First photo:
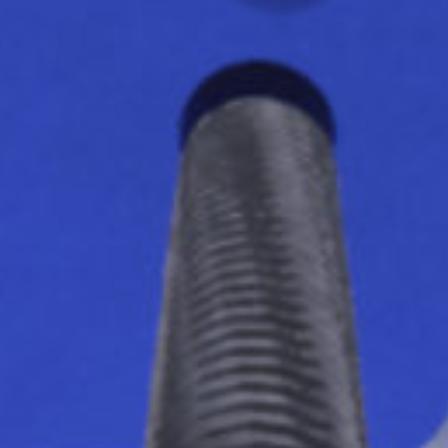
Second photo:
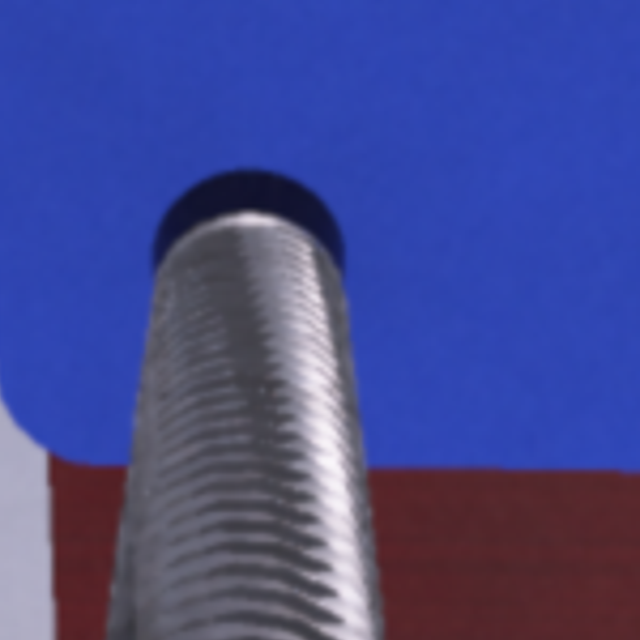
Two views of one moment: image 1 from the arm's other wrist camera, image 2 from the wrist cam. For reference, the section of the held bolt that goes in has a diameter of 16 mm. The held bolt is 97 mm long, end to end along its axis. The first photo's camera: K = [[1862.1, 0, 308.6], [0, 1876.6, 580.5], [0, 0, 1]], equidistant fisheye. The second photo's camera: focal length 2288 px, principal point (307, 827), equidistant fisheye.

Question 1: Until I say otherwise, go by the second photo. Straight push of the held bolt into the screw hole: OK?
Yes. It's lined up and straight, so guide it straight in.
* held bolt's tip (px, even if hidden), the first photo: (257, 169)
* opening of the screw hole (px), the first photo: (257, 135)
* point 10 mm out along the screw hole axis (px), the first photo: (257, 166)
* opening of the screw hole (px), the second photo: (248, 262)
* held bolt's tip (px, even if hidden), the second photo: (248, 302)
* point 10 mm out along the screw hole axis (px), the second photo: (248, 298)
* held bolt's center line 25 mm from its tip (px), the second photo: (247, 413)
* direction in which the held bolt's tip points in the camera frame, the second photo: [-0.02, -0.52, 0.85]
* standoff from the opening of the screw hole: 11 mm
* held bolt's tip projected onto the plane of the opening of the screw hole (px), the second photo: (248, 262)
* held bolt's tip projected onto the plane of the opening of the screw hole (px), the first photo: (257, 135)
